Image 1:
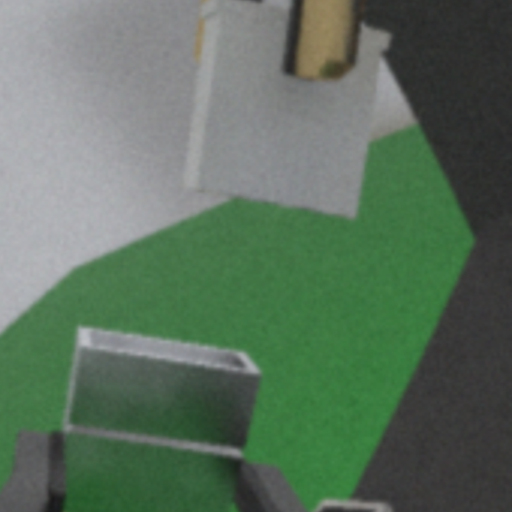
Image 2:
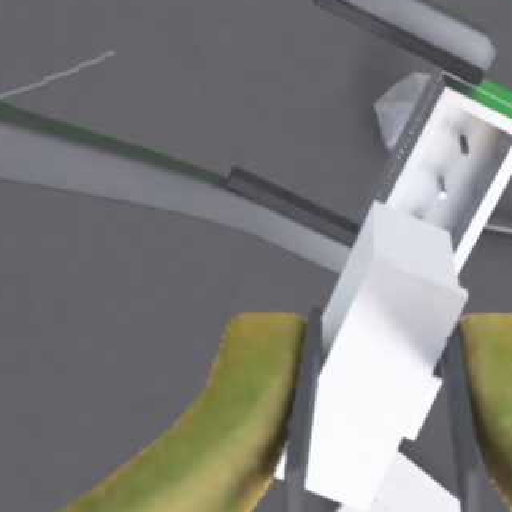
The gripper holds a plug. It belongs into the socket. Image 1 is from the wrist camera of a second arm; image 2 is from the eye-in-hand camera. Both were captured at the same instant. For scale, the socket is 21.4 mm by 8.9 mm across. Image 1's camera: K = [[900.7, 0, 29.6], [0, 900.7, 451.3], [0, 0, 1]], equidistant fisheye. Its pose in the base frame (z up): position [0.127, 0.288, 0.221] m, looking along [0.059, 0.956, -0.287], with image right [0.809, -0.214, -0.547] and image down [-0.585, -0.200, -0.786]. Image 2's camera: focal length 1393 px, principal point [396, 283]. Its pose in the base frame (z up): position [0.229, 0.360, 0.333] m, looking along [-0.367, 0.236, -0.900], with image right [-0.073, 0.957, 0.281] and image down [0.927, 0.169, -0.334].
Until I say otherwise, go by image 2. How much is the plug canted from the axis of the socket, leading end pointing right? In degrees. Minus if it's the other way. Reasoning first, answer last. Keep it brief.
Leading end at [371, 304]
20 mm back along its center line: [370, 371]
If it were straight, that would be at [368, 374]
The difference has a component of 2.0 px right
At about 10.85 px/mm, that's 2.0 / 10.85 = 0.2 mm
Its back end leans asin(0.2 / 20) = 1° that way, so its leading end points left
Final answer: -1

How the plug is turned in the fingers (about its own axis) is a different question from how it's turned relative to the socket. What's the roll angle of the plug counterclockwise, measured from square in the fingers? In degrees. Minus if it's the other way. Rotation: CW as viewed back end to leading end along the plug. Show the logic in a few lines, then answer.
Across its leading end, its midline runs from [334, 288] to [408, 319]
Square in the fingers, that would run from [331, 304] to [411, 304]
So it's rolled about 23° clockwise
Final answer: -23

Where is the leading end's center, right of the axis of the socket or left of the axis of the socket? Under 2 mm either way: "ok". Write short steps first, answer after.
Leading end at [371, 304], socket at [443, 199]
Gap along the axis ≈ 22.3 mm
Pushed straight in, it lands at [374, 244]
Its miss has a component of 69.8 px left
Scale that way ≈ 8.3 px/mm
Offset = 69.8 / 8.3 = 8.4 mm
Final answer: left

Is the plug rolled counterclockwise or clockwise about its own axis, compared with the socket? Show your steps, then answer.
Across its leading end, its midline runs from [334, 288] to [408, 319]
Matched to the socket, that would run from [335, 287] to [407, 321]
So it's rolled about 3° counterclockwise
Final answer: counterclockwise

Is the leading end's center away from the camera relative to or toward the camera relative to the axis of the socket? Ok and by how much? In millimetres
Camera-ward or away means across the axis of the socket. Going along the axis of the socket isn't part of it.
away, 5.4 mm

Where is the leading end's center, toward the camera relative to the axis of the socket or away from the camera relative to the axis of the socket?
away

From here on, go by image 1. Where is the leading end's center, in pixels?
[268, 202]

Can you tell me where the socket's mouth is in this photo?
[167, 349]

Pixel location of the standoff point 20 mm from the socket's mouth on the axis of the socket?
[193, 204]

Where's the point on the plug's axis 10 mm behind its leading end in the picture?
[280, 125]

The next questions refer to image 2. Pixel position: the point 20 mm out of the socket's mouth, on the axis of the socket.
[449, 246]

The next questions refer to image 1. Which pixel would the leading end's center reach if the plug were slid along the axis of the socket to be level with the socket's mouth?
[236, 368]

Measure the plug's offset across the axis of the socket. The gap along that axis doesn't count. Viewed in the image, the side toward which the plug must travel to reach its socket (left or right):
Left
